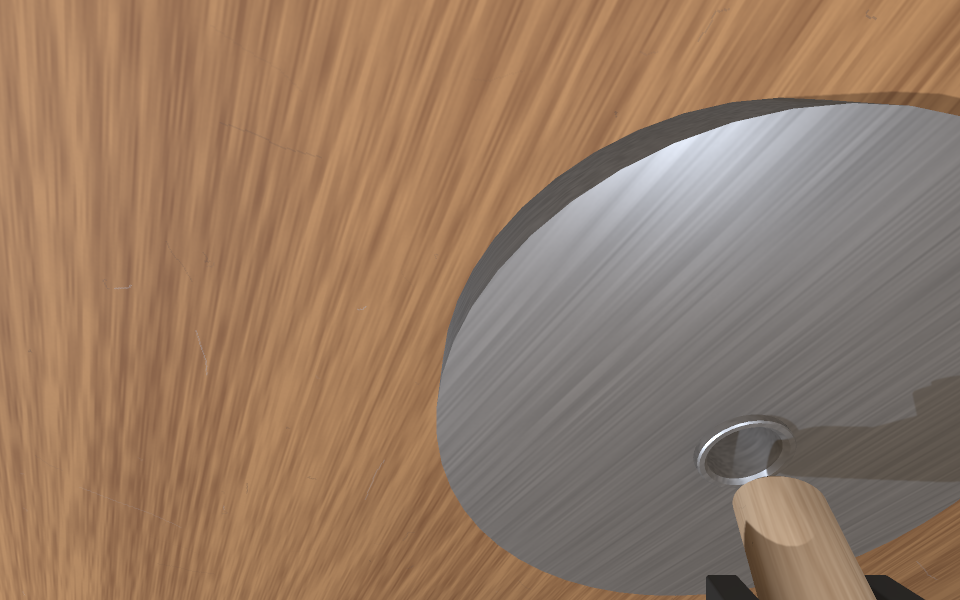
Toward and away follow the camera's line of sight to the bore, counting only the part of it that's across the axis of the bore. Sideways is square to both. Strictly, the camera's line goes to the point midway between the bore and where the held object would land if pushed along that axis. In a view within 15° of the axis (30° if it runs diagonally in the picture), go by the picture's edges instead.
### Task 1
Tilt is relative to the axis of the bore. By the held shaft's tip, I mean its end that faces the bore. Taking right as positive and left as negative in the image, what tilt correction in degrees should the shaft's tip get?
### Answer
-12°
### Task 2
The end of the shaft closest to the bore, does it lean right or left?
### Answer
It leans right.
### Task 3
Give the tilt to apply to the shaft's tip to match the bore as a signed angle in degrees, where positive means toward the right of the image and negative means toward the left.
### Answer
-12°
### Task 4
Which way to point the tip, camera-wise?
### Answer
Toward the camera.
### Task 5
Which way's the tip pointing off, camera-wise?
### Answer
Away from the camera.
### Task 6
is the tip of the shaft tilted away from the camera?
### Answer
yes
